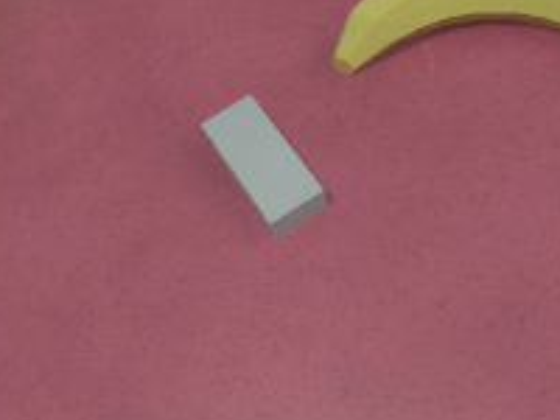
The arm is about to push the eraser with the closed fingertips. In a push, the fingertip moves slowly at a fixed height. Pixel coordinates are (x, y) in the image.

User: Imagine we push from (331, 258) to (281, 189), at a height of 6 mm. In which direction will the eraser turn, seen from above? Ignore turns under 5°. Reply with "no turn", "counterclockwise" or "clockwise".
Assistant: no turn
